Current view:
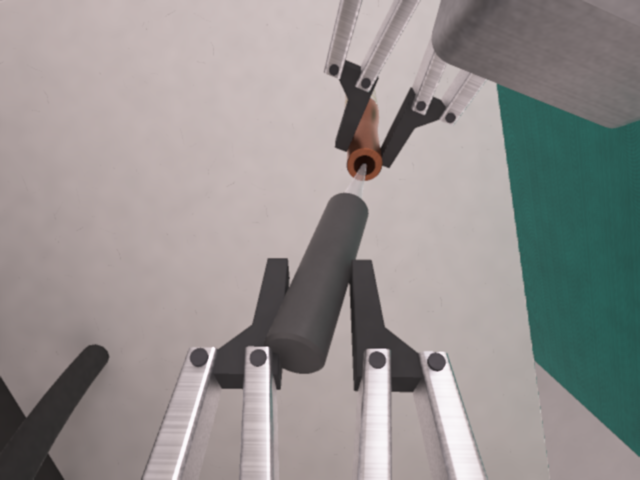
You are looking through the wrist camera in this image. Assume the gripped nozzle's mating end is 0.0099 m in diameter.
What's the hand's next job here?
Tilt the gripped nozzle's back end 11.4° right, pivoting on its tip. Then slide it straight in.

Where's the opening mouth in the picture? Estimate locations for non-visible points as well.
(364, 165)

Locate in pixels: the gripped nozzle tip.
(364, 165)

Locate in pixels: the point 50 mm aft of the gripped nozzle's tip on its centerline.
(341, 227)

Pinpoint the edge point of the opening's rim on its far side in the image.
(365, 175)

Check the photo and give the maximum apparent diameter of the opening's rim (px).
22 px

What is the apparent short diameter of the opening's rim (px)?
20 px

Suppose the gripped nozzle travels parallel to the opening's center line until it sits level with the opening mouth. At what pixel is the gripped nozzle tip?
(364, 165)

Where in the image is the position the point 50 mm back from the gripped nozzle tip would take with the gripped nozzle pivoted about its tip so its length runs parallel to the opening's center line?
(367, 224)

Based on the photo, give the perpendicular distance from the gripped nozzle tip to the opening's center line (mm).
0.1 mm
